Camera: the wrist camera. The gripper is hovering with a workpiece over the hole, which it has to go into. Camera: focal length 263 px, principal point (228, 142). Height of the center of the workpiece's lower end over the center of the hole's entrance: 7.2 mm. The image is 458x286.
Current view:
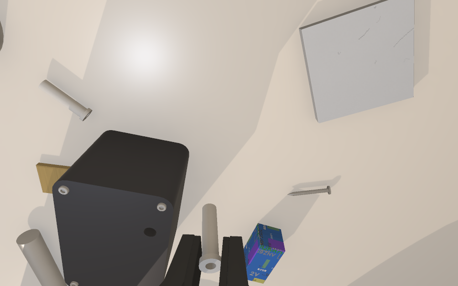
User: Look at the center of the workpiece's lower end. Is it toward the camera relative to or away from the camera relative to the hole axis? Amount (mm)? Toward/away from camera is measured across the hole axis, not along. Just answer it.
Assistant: toward, 30.0 mm
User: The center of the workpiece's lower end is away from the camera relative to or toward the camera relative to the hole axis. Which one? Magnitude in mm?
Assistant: toward, 30.0 mm
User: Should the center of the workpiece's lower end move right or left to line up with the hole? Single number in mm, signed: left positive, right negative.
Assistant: 23.4
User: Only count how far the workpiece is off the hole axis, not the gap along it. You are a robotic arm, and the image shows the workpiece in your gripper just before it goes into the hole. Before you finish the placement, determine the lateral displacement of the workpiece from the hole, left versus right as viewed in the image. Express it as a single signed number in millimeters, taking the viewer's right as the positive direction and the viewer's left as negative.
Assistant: +23.4 mm
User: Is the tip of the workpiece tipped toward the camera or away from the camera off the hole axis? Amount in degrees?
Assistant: toward, 1°
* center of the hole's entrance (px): (150, 232)
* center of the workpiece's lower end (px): (209, 208)
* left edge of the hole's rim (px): (143, 230)
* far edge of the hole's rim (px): (149, 236)
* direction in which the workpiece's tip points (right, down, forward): [-0.08, -0.52, 0.85]
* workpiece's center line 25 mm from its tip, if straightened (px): (203, 260)
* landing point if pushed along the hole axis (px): (210, 197)
